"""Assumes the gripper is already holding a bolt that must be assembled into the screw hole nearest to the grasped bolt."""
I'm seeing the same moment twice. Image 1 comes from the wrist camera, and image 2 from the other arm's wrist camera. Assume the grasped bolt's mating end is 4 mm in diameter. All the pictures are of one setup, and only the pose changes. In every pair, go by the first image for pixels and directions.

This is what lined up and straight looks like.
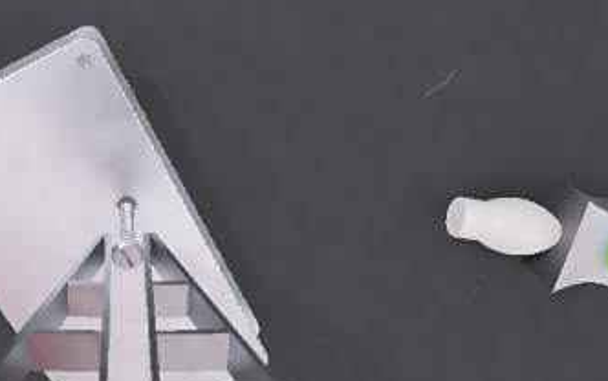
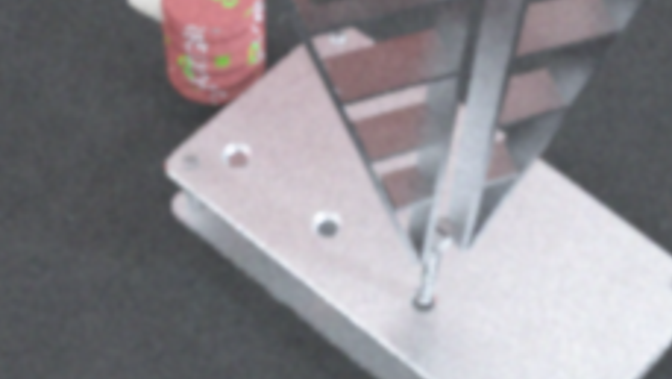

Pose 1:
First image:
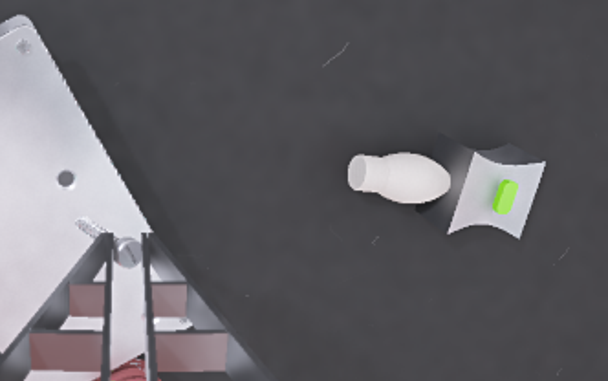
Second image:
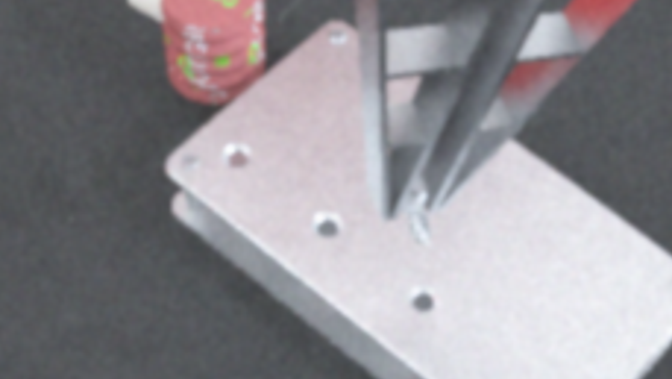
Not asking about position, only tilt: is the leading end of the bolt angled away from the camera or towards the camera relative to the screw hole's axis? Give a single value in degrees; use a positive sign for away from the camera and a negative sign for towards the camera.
2.7
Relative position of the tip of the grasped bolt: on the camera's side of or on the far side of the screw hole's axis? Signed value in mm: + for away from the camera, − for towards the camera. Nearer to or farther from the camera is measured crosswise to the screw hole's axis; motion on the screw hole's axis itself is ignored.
4

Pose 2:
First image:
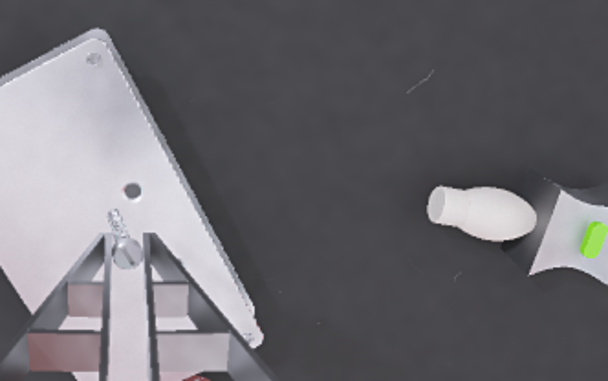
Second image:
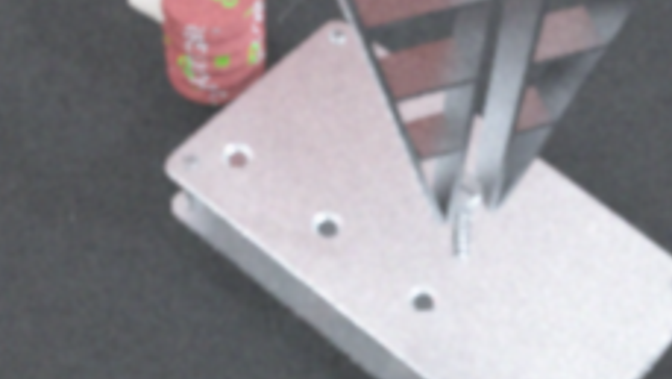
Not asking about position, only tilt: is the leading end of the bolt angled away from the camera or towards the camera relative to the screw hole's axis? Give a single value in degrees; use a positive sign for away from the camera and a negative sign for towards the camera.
3.1
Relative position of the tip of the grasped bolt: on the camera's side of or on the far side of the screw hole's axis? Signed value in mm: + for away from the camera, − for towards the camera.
-2

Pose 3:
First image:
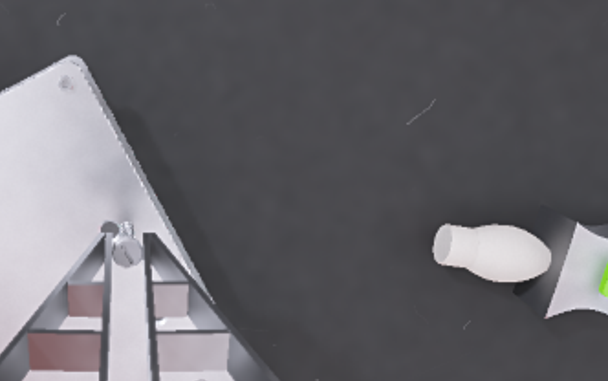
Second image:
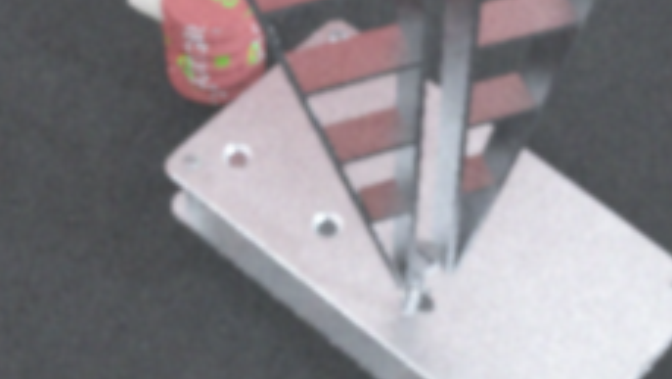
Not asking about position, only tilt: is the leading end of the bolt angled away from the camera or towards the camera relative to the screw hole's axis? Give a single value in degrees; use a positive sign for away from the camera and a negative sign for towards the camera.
5.8
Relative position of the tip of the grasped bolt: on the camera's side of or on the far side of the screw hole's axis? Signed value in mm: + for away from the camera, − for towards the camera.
-1

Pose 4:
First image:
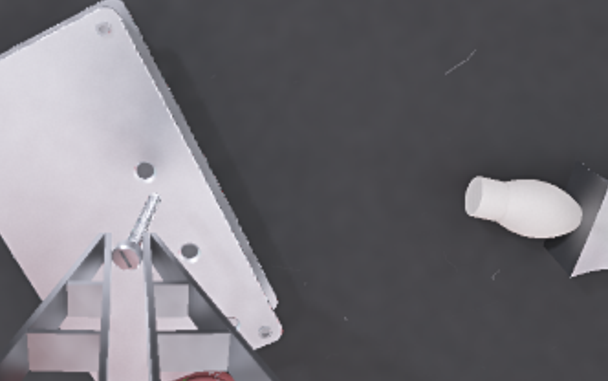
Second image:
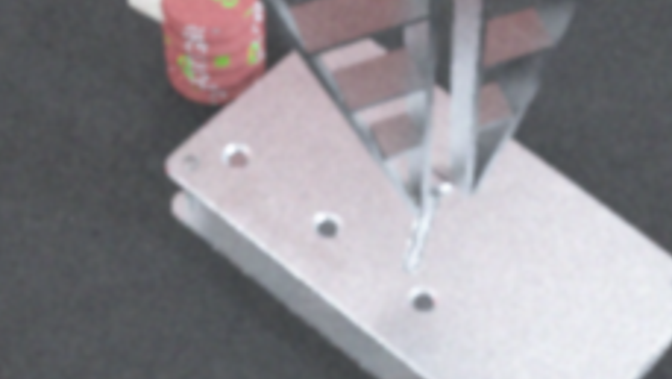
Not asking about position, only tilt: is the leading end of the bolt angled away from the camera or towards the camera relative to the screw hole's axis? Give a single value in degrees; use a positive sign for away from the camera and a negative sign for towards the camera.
-9.0
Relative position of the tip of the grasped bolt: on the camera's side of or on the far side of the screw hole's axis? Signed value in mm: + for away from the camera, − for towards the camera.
2
